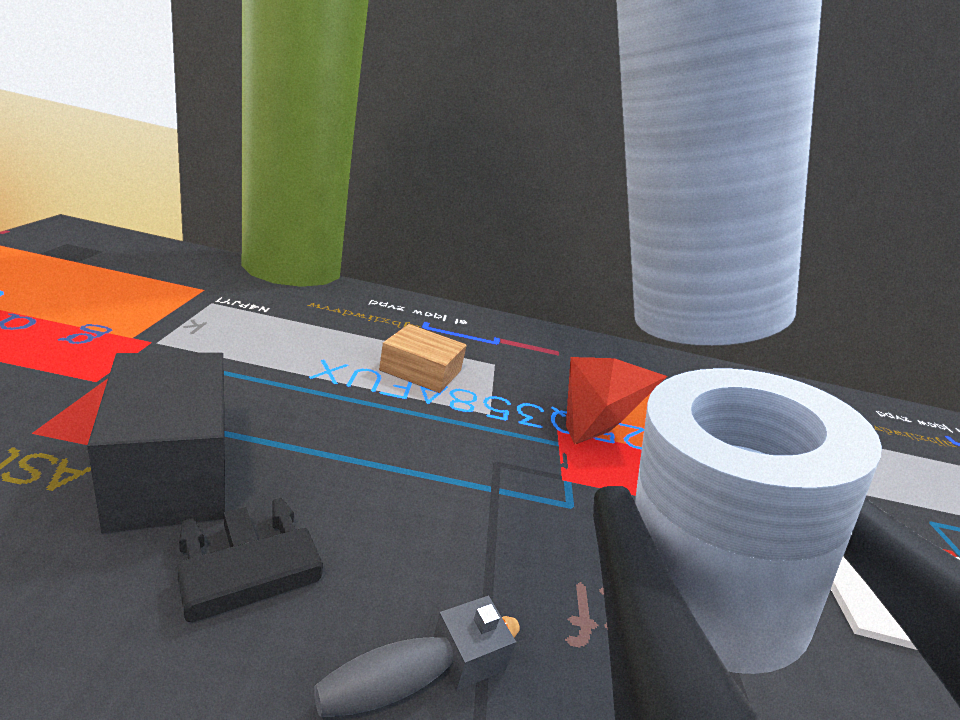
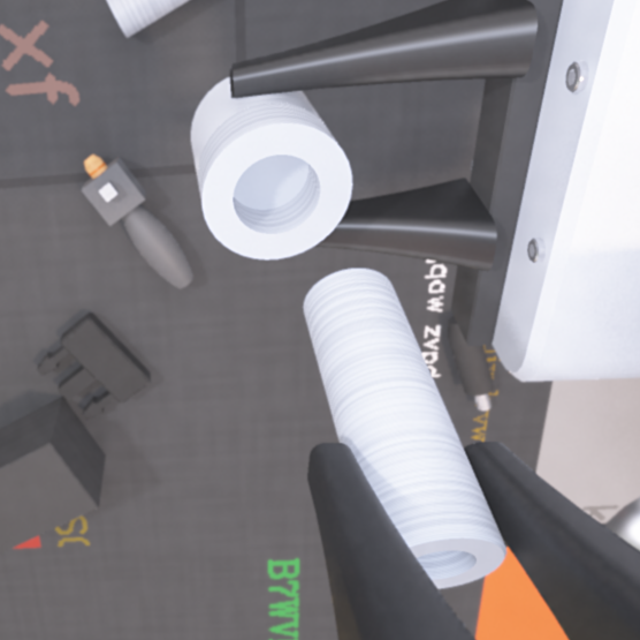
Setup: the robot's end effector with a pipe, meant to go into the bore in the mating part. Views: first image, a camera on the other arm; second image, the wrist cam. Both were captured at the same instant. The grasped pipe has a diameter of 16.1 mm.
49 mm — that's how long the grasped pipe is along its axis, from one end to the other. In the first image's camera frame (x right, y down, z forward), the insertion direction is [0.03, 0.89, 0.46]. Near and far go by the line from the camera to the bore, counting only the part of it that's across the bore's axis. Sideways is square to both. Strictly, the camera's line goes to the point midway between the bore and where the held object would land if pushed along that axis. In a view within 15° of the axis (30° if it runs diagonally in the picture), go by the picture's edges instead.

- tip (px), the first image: (710, 312)
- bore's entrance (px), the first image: (756, 417)
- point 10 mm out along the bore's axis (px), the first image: (771, 354)
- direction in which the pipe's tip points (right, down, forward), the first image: [0.18, 0.88, 0.44]
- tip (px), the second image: (348, 301)
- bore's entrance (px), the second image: (276, 195)
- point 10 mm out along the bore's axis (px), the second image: (285, 219)
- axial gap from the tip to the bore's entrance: 20 mm
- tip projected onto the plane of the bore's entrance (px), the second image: (322, 245)
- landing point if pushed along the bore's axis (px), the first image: (684, 460)
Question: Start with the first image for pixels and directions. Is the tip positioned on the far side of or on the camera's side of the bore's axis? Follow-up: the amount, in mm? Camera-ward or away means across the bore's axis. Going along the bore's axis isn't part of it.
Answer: camera's side, 14 mm
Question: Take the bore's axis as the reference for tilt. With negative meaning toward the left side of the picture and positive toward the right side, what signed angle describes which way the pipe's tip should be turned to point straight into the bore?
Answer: -7.9°
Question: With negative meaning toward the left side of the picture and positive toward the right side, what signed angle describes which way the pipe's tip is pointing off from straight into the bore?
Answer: +7.9°
